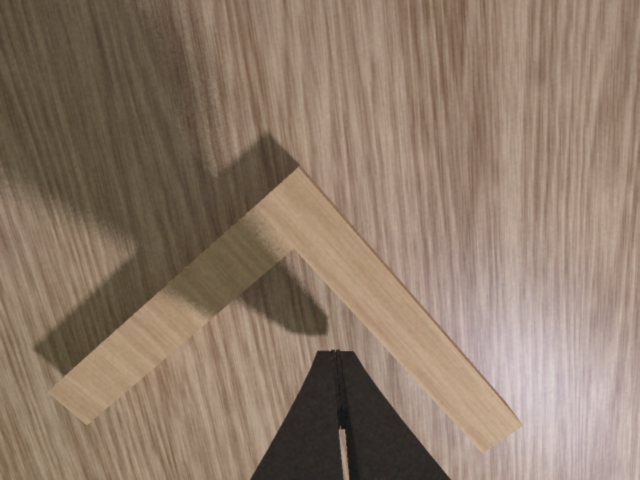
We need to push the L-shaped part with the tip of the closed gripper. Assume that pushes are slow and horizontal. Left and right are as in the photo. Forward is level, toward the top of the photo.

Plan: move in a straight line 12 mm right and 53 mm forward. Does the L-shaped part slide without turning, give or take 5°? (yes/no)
no

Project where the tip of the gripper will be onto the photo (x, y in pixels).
(368, 227)

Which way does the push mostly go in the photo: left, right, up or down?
up

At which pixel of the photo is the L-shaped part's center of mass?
(295, 315)

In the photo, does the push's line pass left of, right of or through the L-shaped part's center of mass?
Right of it

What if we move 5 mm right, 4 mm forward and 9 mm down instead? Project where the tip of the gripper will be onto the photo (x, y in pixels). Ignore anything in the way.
(347, 337)

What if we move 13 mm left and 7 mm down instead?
(302, 349)
